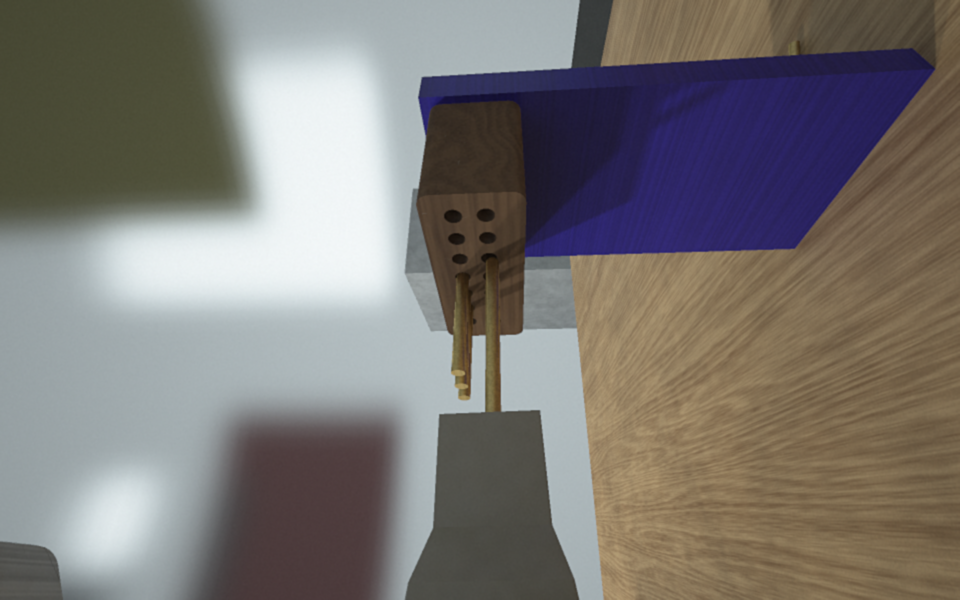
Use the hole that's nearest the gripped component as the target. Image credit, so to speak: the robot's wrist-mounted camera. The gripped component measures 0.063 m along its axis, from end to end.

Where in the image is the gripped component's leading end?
(492, 258)
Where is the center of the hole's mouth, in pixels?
(489, 258)
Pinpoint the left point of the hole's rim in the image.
(480, 258)
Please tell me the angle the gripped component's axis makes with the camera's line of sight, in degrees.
50°
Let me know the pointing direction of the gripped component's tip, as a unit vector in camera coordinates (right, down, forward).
[0.01, -0.83, 0.56]
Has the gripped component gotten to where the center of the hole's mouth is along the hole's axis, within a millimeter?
yes
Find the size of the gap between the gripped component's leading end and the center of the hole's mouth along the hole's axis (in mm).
0 mm
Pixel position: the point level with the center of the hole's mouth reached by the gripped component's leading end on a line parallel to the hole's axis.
(492, 258)
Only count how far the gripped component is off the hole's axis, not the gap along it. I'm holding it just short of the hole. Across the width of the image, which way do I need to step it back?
To the left.
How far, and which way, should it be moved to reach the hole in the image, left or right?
1 mm left
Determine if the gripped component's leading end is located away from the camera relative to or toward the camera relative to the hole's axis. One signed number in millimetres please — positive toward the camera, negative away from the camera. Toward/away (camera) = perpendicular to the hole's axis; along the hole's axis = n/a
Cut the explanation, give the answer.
0
